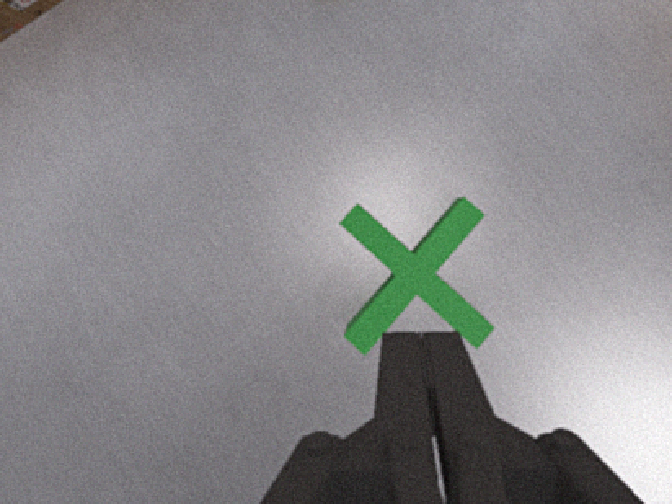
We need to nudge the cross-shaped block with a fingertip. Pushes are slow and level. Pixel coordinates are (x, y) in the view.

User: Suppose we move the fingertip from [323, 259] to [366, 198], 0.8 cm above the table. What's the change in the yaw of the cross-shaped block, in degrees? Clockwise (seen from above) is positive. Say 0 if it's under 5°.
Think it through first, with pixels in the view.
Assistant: In the view, it goes mostly up.
The center of mass is at [413, 271].
The push's line passes left of the center of mass.
Pushing up, left of the center of mass, turns it clockwise.
Answer: 26
